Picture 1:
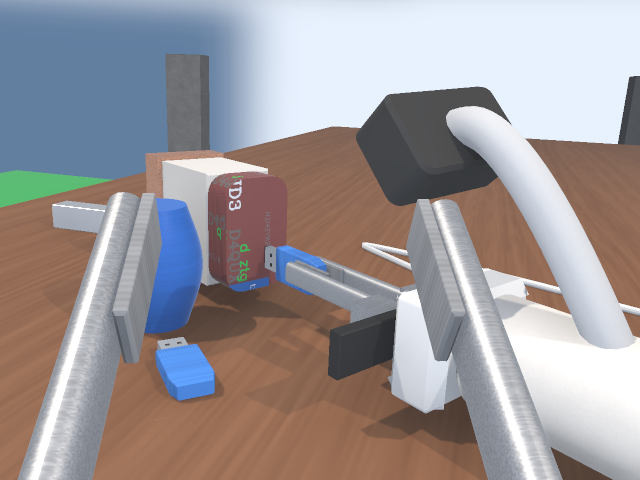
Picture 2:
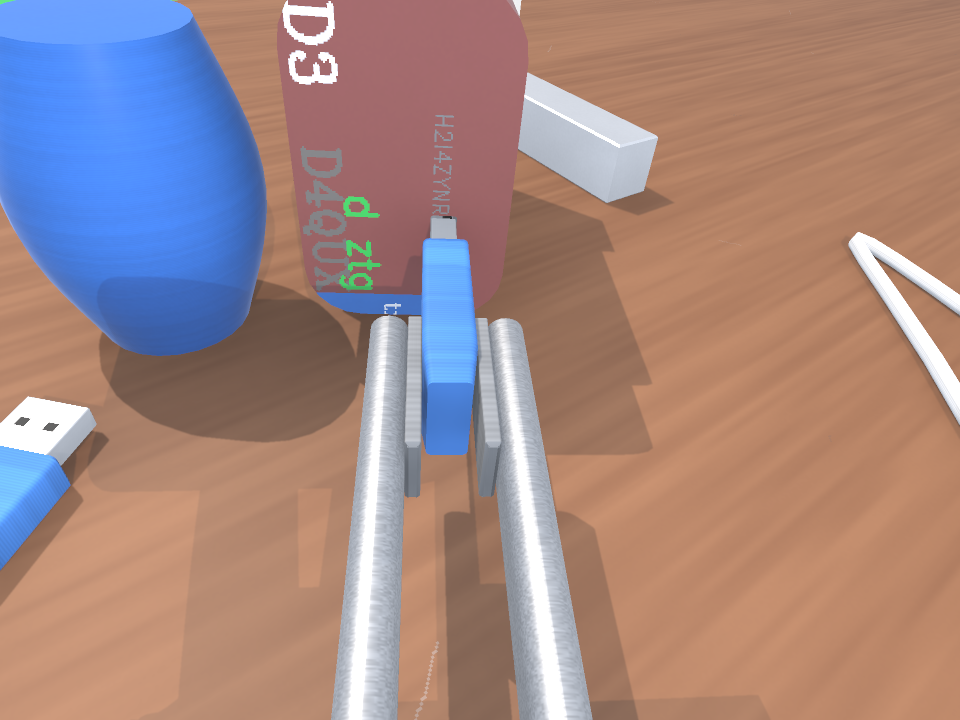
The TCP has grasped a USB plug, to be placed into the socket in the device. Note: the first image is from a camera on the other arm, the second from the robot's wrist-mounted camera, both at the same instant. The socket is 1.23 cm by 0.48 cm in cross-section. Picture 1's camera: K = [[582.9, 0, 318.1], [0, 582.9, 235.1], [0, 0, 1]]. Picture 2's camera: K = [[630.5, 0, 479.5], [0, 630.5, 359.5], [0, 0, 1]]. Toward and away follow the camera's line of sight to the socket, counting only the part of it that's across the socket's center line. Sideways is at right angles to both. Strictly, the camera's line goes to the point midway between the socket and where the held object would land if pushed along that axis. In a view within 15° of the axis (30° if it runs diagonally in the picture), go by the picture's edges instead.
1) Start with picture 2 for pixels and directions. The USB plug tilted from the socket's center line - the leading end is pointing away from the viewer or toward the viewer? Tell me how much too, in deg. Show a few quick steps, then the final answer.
Leading end at (442, 245)
30 mm back along its center line: (446, 349)
If it were straight, that would be at (445, 349)
The difference has a component of 0.1 px away from the viewer
At about 4.86 px/mm, that's 0.1 / 4.86 = 0.0 mm
Its back end leans asin(0.0 / 30) = 0° that way
So: 0°
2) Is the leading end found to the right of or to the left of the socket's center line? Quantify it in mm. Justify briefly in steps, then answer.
Leading end at (442, 245), socket at (442, 244)
Gap along the axis ≈ 0.2 mm
Pushed straight in, it lands at (442, 245)
Its miss has a component of 0.4 px to the left
Scale that way ≈ 5.26 px/mm
Offset = 0.4 / 5.26 = 0.1 mm
So: 0.1 mm left
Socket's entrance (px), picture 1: (268, 256)
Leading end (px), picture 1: (268, 256)
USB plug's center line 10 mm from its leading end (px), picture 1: (279, 261)
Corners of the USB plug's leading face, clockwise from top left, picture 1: (265, 246), (271, 245), (271, 266), (264, 267)
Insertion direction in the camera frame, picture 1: [-0.64, -0.22, 0.73]
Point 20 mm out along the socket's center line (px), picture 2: (444, 308)
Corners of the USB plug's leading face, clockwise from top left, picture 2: (431, 217), (455, 218), (452, 272), (429, 271)
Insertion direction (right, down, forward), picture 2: [-0.06, -0.67, 0.74]
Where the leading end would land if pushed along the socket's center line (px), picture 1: (268, 256)
